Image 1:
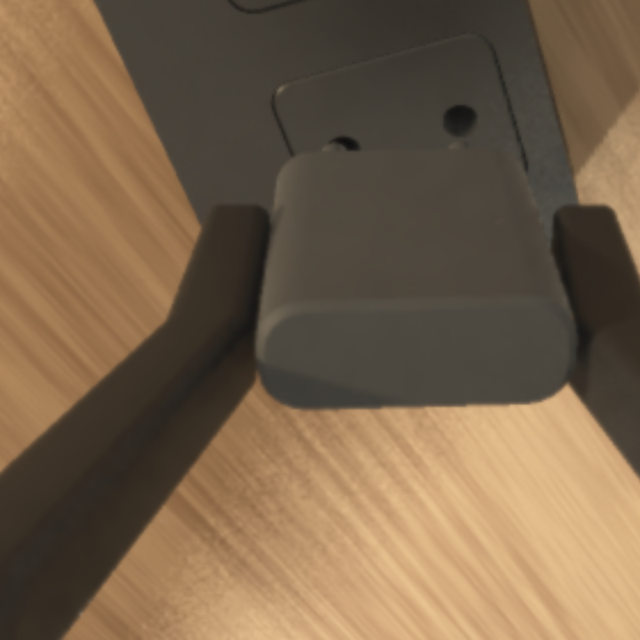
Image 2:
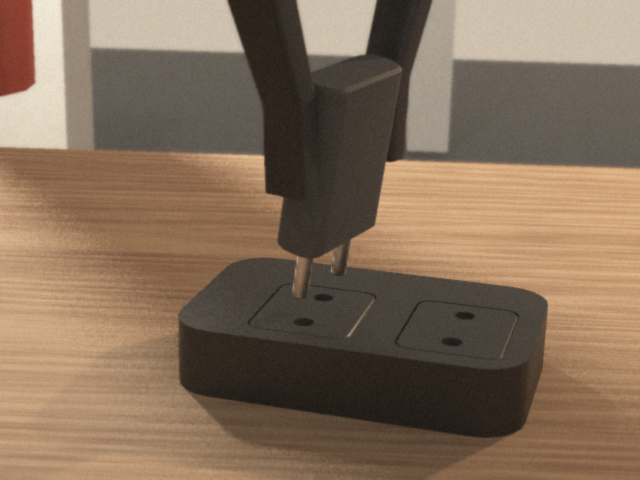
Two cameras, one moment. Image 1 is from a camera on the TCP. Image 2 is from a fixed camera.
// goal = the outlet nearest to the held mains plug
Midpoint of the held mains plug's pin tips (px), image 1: (397, 154)
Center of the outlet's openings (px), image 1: (401, 136)
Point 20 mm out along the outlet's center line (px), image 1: (400, 206)
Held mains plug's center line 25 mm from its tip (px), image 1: (404, 222)
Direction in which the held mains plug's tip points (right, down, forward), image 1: [-0.04, -0.43, 0.90]
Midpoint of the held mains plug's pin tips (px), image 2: (319, 284)
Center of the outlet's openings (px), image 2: (313, 309)
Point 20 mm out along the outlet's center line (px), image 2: (315, 240)
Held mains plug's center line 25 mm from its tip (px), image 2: (332, 201)
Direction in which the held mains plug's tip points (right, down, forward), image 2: [-0.14, 0.89, 0.44]
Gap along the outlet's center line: 7 mm
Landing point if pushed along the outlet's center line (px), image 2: (318, 310)
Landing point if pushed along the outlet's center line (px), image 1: (398, 129)
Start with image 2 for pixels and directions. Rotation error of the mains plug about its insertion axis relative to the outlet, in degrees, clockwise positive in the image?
+17
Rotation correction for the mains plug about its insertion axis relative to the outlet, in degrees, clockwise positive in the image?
-17
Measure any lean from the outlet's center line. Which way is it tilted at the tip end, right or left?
left
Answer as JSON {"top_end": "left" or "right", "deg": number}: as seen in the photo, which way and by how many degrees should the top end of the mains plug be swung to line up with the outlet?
{"top_end": "left", "deg": 7}
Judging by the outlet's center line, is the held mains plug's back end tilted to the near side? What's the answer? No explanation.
Yes
